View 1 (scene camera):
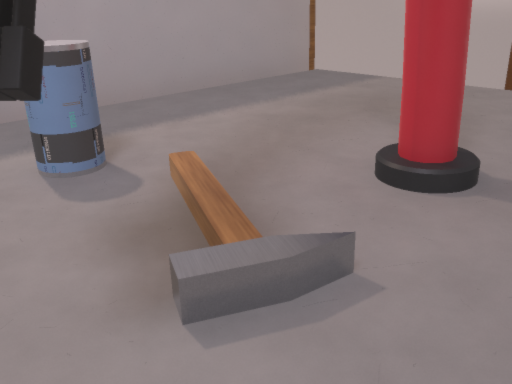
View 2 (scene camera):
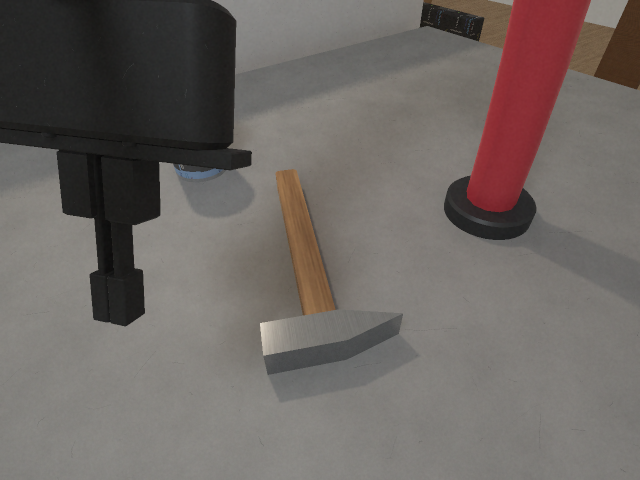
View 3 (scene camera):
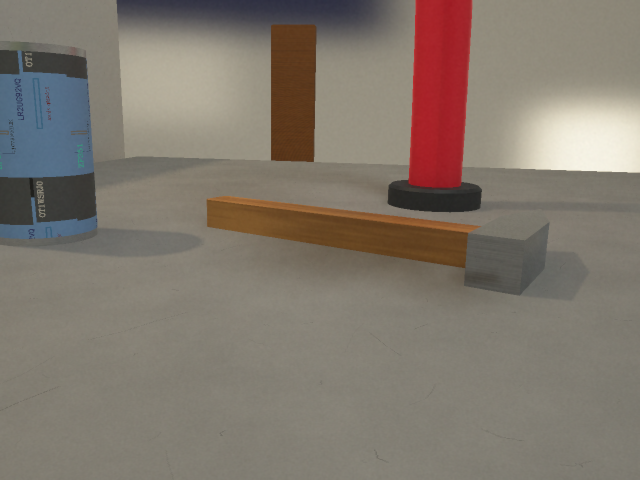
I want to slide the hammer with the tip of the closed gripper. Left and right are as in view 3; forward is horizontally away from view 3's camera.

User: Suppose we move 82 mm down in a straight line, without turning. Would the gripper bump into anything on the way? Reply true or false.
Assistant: false
